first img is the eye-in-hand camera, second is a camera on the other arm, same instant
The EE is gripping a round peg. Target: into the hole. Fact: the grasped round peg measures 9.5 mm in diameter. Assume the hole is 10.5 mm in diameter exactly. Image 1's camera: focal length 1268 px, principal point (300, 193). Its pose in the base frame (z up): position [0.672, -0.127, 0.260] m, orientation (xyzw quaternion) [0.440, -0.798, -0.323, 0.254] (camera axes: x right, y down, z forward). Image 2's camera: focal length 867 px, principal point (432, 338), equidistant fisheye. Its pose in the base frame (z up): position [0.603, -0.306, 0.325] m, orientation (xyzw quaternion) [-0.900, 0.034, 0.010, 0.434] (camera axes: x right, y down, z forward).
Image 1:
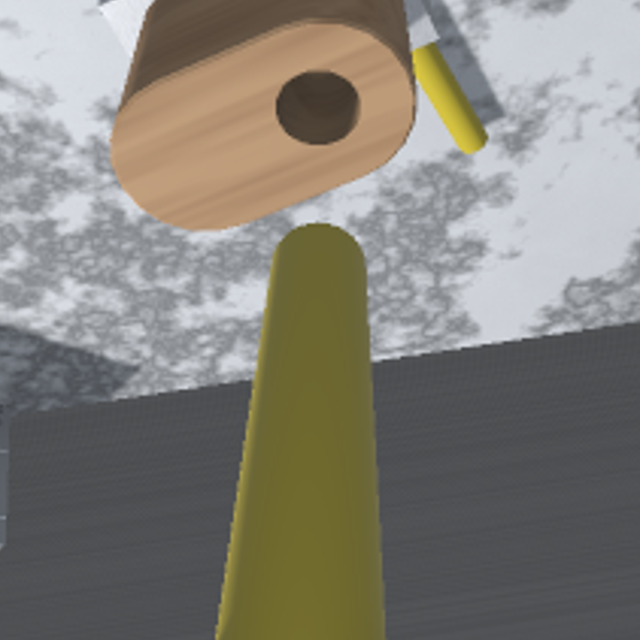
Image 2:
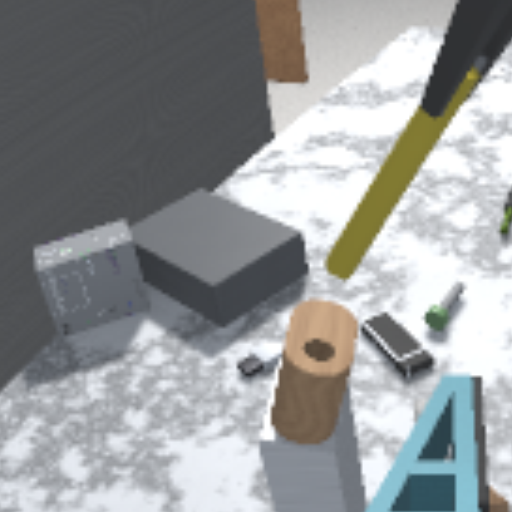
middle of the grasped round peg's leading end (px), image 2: (338, 267)
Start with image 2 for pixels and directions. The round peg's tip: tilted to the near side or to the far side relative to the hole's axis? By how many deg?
5° to the far side
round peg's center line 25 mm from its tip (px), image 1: (313, 376)
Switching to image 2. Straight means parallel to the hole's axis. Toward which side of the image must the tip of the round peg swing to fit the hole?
Right
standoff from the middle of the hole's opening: 33 mm
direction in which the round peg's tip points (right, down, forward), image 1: [0.03, -0.30, 0.95]
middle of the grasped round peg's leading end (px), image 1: (318, 267)
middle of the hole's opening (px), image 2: (319, 350)
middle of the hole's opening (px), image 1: (318, 108)
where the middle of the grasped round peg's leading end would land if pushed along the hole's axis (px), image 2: (318, 349)
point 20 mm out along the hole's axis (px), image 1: (318, 195)
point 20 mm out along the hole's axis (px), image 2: (330, 302)
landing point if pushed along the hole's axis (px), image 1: (318, 109)
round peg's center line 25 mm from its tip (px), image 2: (374, 208)
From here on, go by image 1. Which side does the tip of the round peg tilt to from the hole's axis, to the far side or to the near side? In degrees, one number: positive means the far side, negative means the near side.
15
